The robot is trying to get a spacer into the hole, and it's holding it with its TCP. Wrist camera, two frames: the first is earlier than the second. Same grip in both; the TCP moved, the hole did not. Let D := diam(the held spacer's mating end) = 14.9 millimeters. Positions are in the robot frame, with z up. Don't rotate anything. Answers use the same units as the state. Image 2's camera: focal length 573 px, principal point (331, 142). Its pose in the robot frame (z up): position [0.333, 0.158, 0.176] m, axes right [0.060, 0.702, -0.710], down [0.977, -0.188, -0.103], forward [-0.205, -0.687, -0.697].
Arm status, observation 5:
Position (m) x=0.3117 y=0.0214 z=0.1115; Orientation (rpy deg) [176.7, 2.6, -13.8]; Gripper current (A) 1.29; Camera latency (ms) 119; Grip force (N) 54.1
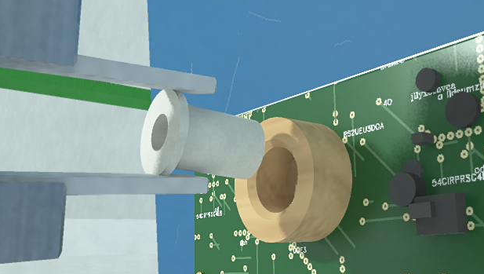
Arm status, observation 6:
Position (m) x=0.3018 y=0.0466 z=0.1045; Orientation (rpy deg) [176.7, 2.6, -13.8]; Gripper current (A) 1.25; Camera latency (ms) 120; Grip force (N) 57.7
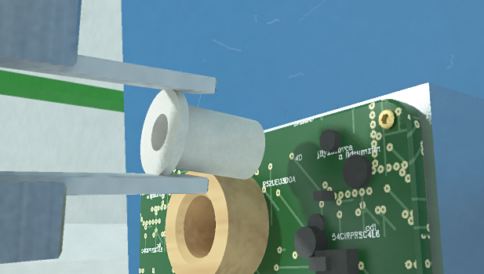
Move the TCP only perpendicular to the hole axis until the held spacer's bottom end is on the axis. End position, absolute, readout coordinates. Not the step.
x=0.3183 y=0.0201 z=0.1045
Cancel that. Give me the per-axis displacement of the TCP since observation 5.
x=-0.0099 y=0.0252 z=-0.0070
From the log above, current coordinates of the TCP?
x=0.3018 y=0.0466 z=0.1045
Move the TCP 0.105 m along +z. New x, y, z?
x=0.3018 y=0.0466 z=0.2095
